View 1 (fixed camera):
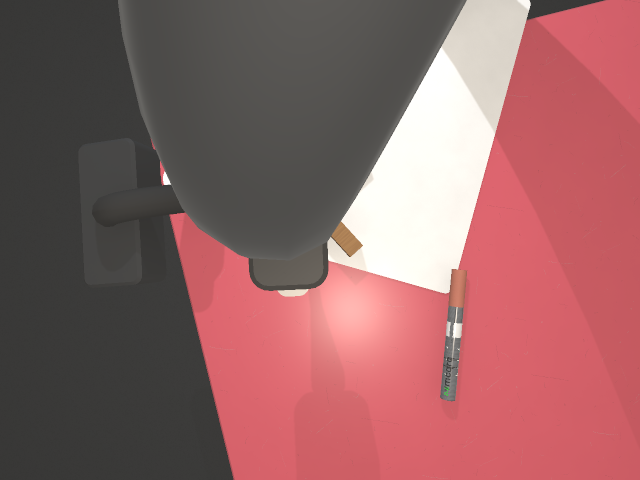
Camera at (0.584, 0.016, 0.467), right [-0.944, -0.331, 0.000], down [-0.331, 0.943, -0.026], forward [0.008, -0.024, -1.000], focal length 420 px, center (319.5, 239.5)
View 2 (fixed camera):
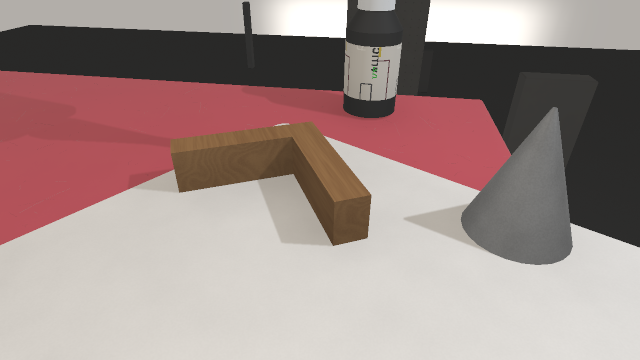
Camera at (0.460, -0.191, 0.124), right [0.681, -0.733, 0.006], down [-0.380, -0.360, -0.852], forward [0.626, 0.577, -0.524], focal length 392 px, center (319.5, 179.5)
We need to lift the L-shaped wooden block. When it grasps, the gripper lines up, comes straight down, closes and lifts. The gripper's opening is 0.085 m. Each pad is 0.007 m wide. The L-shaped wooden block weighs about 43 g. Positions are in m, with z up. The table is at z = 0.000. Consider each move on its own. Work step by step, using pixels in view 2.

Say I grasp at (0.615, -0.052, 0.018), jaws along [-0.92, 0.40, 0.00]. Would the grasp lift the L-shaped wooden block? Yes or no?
Open fingertips: (255, 163) and (386, 137)
Their height above the table: 0.018 m
Way in: clear.
The fingers overlap it by 0.008 m from their tips.
Width at the pads: 0.018 m
Once gripped, the pads press on it head-on.
Weight: about 43 g
Center of mass: (281, 166), 0.018 m horizontally from the middle of where it's gripped
The pads can hold that.
Answer: Yes

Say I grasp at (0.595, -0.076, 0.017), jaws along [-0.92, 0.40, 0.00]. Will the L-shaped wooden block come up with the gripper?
Open fingertips: (255, 195) and (401, 162)
Their height above the table: 0.017 m
Way in: clear.
The fingers overlap it by 0.009 m from their tips.
Width at the pads: 0.017 m
Once gripped, the pads press on it head-on.
Weight: about 43 g
Center of mass: (281, 166), 0.032 m horizontally from the middle of where it's gripped
The pads can hold that.
Answer: Yes
